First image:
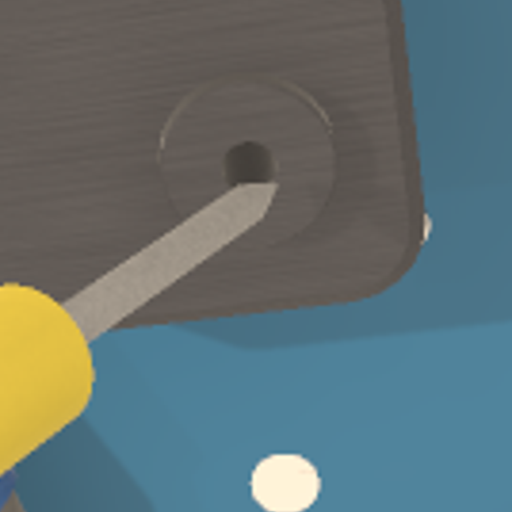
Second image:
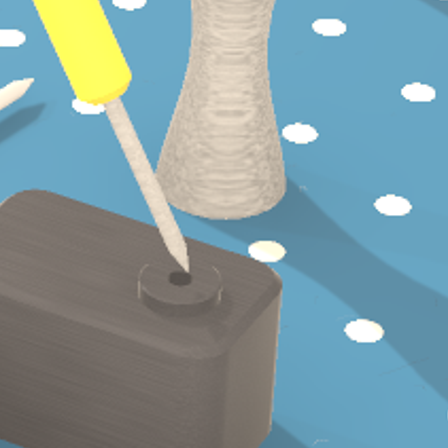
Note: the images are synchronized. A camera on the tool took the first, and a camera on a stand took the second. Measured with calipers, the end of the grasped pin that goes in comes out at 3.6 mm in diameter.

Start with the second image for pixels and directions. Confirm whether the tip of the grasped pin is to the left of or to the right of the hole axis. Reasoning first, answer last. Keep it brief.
Tip at (188, 271), hole at (180, 278)
Gap along the axis ≈ 3.0 mm
Pushed straight in, it lands at (187, 284)
Its miss has a component of 7.4 px to the right
Scale that way ≈ 5.09 px/mm
Offset = 7.4 / 5.09 = 1.5 mm
Answer: right
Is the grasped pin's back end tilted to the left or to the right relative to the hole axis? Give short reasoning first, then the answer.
Tip at (188, 271)
50 mm back along its center line: (86, 45)
If it were straight, that would be at (201, 53)
The difference has a component of 117.1 px to the left
At about 5.28 px/mm, that's 117.1 / 5.28 = 22.2 mm
Its back end leans asin(22.2 / 50) = 26° that way, so its tip points to the right
Answer: left
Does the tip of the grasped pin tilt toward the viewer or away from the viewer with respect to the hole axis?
toward
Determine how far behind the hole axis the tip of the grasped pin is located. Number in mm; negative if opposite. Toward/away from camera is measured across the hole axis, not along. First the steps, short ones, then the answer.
The second image: tip at (188, 271), hole at (180, 278)
The first image: tip at (274, 184), hole at (249, 168)
Let g be the gap along the axis, d the offset away from the second image's camera, and s the offset to the right in the second image
s ≈ 1.5 mm
In the second image it looks 1.5 mm out along the axis: 0.82 g + 0.57 d = 1.5
In the first image it looks 1.9 mm out along the axis: 0.31 g - 0.88 d - 0.37 s = 1.9
Solving: g = 3.0 mm, d = -1.7 mm
Answer: -1.7
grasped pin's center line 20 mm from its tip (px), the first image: (166, 260)
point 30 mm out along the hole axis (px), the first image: (270, 285)
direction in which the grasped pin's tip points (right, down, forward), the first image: [0.59, -0.27, 0.76]
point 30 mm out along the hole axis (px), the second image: (187, 151)
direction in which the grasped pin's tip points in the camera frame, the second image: [0.39, 0.87, 0.30]
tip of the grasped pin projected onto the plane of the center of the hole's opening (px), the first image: (272, 174)
